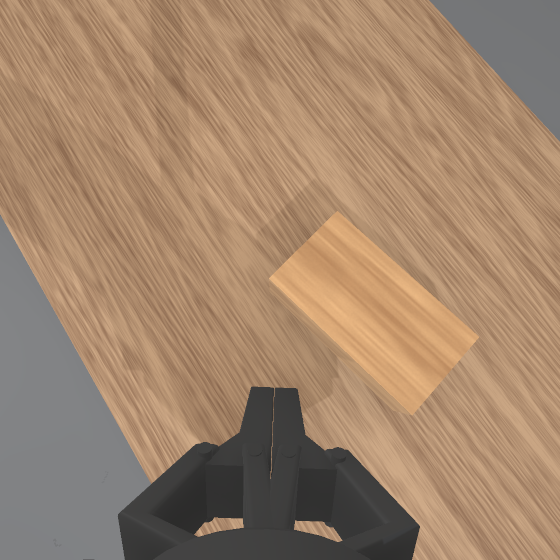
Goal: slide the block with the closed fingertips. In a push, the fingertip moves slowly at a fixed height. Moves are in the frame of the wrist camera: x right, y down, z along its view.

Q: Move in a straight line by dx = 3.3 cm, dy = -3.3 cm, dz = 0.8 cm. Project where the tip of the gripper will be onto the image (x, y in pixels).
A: [353, 323]

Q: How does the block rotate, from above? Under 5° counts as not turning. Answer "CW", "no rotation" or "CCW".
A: no rotation
